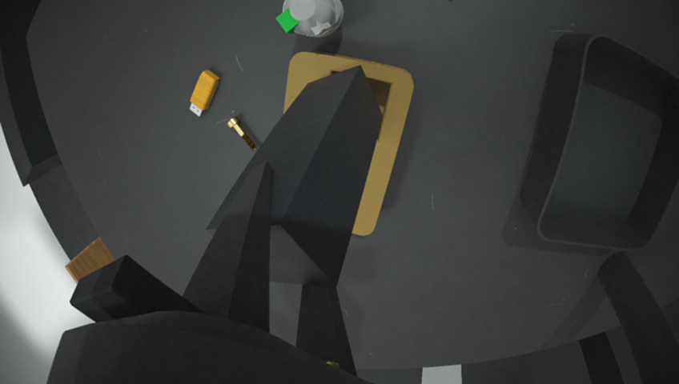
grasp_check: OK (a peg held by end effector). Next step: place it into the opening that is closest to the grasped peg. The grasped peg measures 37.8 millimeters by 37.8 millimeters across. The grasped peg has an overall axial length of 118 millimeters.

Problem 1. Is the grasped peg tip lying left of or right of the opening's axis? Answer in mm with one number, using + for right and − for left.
-4.8
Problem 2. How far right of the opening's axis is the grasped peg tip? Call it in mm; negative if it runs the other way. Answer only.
-4.8
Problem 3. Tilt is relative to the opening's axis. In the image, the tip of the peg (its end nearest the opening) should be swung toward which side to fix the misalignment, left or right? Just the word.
left
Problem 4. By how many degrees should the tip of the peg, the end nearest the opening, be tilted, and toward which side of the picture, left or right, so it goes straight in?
2° to the left
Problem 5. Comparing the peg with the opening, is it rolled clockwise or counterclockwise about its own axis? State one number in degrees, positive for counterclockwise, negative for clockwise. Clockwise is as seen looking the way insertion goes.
31
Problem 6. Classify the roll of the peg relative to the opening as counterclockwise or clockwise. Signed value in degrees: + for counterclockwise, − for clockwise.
31
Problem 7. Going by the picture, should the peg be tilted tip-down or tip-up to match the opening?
tip-down
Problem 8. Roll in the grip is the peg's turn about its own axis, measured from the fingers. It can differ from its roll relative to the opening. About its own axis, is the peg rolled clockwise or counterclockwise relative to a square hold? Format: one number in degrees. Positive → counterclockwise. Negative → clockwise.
0
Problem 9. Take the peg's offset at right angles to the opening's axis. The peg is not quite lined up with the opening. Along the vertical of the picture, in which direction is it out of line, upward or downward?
Upward
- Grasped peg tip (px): (345, 99)
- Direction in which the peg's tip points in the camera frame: [0.25, -0.72, 0.65]
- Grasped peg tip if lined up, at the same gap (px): (352, 108)
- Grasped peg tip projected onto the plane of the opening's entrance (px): (348, 97)
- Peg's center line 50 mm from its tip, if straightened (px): (323, 115)
